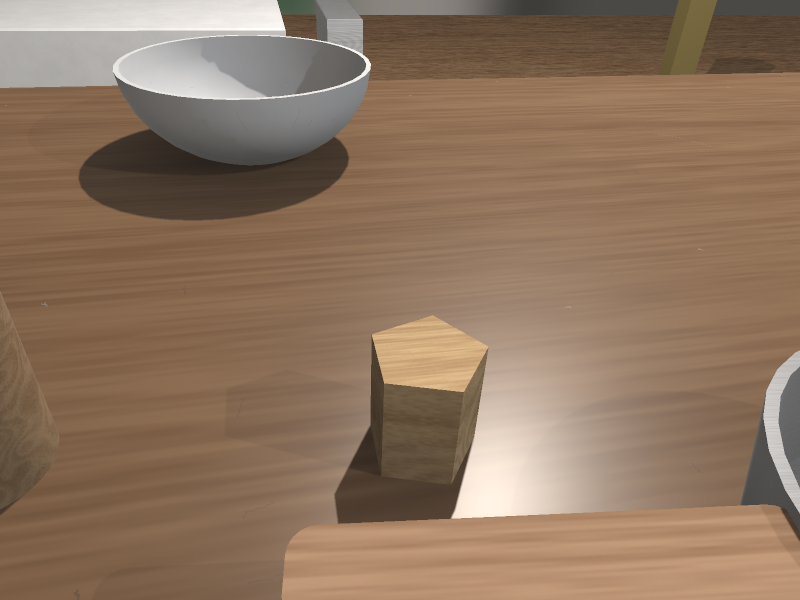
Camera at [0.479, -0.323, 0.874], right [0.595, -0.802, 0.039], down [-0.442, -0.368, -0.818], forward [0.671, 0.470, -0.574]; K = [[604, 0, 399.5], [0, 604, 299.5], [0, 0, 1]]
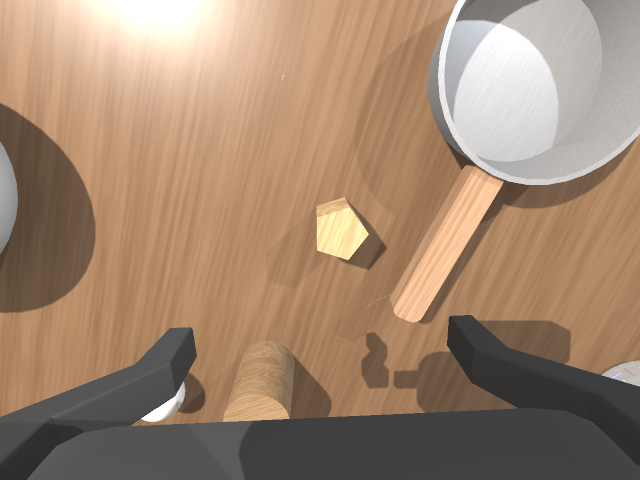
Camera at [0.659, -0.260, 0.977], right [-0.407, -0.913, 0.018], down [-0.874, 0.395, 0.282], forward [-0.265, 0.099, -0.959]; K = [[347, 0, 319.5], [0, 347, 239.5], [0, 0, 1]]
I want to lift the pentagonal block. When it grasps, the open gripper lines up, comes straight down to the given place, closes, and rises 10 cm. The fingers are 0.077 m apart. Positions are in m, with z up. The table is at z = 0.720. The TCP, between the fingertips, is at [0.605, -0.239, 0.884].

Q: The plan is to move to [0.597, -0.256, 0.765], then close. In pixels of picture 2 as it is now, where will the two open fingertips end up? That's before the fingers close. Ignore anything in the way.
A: [285, 236] and [407, 231]

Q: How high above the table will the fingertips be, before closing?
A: 0.045 m

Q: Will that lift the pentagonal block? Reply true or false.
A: false
